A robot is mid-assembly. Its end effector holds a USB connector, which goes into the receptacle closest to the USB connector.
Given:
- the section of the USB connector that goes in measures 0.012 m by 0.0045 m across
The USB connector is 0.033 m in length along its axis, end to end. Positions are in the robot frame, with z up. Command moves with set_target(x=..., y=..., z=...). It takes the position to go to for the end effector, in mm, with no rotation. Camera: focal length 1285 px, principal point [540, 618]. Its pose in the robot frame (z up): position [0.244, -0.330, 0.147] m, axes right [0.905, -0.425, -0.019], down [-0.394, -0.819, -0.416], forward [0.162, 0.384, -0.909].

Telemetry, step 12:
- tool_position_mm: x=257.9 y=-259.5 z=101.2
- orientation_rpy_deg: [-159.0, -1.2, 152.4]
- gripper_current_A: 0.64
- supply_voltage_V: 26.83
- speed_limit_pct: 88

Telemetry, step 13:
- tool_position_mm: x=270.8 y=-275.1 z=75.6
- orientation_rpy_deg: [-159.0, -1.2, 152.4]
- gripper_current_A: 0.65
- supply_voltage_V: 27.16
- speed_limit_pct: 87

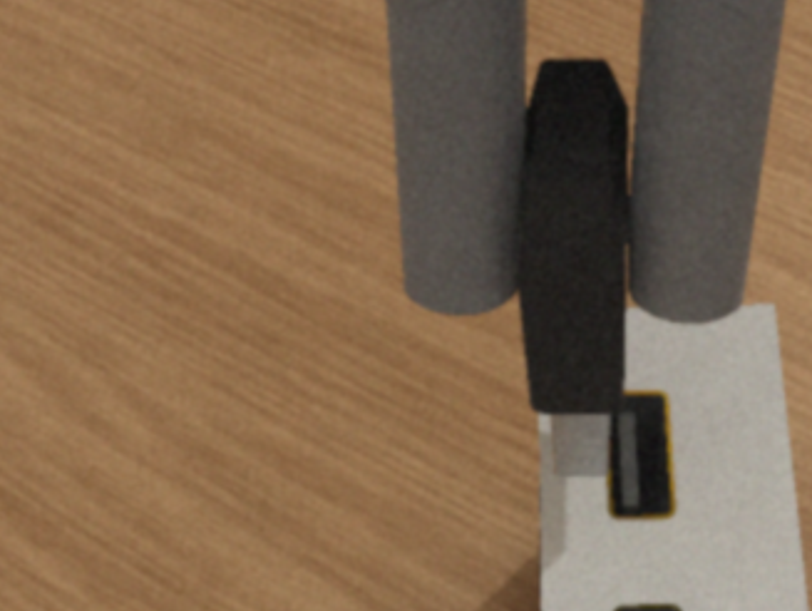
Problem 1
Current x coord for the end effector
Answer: 270.8 mm
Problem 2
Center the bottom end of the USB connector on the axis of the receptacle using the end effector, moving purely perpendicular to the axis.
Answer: set_target(x=275.2, y=-277.6, z=75.6)
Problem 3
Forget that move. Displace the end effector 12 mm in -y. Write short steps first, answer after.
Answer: Now at x=270.8 y=-275.1 z=75.6
Move by x=0.0 y=-12.0 z=0.0
x: 270.8 + 0.0 = 270.8
y: -275.1 - 12.0 = -287.1
z: 75.6 + 0.0 = 75.6
=> set_target(x=270.8, y=-287.1, z=75.6)
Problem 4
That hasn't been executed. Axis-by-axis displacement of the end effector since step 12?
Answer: x=12.9 y=-15.6 z=-25.6
